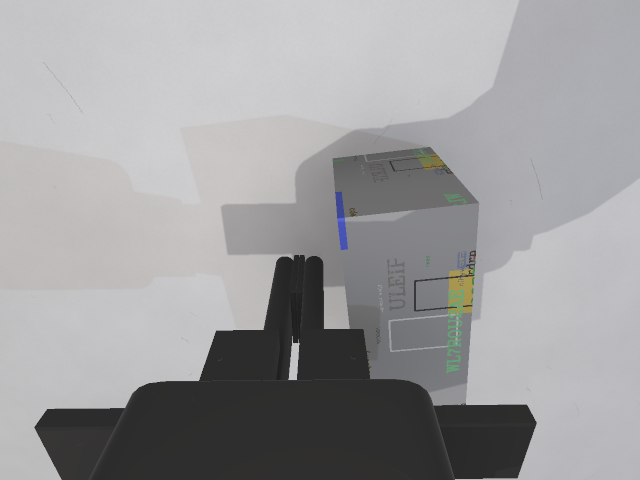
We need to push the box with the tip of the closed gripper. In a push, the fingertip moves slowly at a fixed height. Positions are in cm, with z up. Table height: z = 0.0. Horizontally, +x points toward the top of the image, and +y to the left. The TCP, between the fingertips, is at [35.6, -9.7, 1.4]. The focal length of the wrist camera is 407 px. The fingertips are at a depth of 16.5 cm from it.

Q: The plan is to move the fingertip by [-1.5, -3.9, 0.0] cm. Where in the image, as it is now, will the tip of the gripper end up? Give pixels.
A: [393, 308]

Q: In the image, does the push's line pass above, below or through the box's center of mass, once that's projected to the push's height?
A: Below it

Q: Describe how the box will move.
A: It slides, and turns counterclockwise by about 25° (seen from above).

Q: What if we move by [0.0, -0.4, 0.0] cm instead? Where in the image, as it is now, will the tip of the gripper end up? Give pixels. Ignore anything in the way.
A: [311, 279]

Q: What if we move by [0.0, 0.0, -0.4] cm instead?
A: [301, 274]

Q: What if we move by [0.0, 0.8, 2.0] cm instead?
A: [276, 309]

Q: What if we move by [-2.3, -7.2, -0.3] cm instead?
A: [467, 319]

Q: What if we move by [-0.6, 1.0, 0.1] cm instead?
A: [277, 292]
